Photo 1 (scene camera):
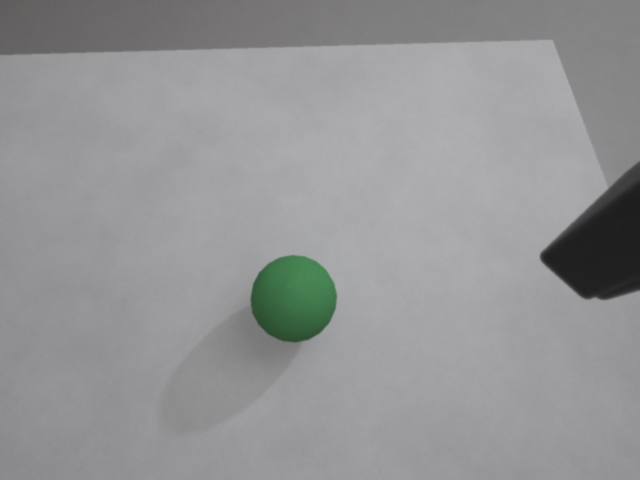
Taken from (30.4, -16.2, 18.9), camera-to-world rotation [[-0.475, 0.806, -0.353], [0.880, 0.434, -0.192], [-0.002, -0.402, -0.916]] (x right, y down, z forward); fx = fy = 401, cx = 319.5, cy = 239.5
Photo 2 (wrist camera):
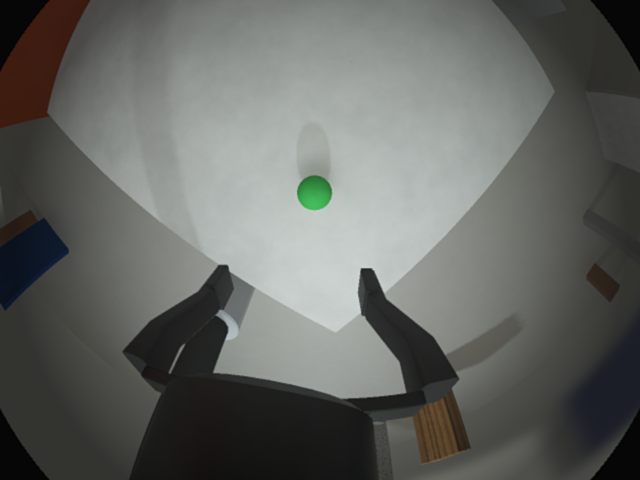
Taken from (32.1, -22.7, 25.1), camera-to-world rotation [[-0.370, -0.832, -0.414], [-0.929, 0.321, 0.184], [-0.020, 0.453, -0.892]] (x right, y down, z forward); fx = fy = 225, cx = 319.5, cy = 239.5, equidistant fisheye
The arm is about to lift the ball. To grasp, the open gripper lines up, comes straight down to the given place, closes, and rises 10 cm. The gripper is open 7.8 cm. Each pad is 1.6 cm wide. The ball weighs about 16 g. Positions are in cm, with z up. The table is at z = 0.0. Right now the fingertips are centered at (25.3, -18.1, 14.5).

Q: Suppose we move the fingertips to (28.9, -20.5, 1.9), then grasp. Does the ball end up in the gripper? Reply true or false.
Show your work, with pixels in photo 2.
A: Open fingertips: (278, 171) and (353, 171)
Their height above the table: 1.9 cm
Way in: clear.
The fingers overlap it by 0.9 cm from their tips.
They only catch its edge, so the first finger pushes it aside.
Answer: false

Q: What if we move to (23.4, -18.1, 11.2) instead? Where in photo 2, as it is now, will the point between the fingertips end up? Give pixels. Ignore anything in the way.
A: (309, 273)

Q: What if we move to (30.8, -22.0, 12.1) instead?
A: (320, 160)

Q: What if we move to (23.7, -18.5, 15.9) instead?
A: (309, 313)

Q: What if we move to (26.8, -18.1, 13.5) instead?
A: (285, 251)

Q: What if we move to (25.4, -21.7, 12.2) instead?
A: (346, 241)

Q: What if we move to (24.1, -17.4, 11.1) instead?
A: (297, 267)

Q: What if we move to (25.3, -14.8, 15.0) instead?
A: (245, 298)

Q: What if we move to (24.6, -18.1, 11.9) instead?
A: (301, 265)
